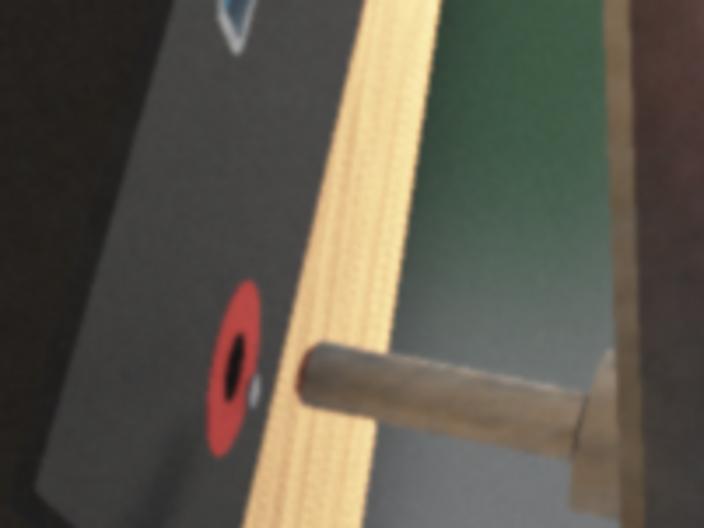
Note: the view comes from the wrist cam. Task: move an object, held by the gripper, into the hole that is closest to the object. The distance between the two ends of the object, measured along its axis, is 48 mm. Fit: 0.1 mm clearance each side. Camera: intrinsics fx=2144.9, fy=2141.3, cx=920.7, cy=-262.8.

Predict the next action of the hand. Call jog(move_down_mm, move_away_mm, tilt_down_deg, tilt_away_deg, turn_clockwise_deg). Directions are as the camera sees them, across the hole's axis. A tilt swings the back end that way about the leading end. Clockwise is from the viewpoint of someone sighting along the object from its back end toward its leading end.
jog(0.2, 0.6, -6, 3, 0)

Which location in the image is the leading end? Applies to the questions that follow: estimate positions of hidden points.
(303, 371)

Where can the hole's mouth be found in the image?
(233, 367)

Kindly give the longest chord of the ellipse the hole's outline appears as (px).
73 px

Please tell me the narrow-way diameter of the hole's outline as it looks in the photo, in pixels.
17 px

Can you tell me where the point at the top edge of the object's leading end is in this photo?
(310, 347)

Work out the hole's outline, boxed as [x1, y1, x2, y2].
[222, 331, 244, 403]

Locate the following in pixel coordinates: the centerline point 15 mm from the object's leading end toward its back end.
(543, 420)

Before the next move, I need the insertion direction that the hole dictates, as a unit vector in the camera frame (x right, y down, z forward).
[-0.99, -0.10, -0.03]

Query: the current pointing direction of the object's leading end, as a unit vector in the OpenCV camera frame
[-0.98, -0.18, 0.06]

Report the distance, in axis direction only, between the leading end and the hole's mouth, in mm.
4.4 mm

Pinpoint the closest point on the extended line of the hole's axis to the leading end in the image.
(305, 374)

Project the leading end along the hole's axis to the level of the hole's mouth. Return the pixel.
(231, 364)
